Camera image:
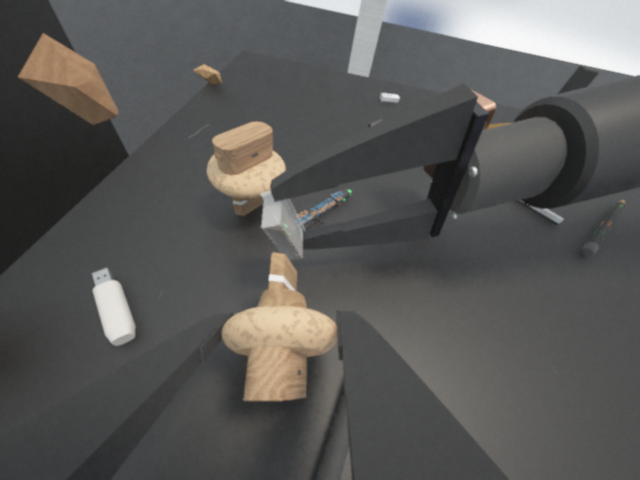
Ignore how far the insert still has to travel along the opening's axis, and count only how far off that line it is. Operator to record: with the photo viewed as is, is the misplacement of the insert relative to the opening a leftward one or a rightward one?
Rightward
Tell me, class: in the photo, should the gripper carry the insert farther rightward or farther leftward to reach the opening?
It should carry it farther leftward.
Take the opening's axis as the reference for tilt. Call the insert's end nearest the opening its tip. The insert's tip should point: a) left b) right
a
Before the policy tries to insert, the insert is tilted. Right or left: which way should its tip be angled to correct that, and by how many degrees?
Left, 2 degrees
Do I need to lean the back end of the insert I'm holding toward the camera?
Yes.
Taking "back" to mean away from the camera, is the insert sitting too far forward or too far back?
too far back
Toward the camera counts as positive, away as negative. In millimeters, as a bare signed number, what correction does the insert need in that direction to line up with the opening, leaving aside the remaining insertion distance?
8
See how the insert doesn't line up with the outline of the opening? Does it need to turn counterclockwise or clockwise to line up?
counterclockwise
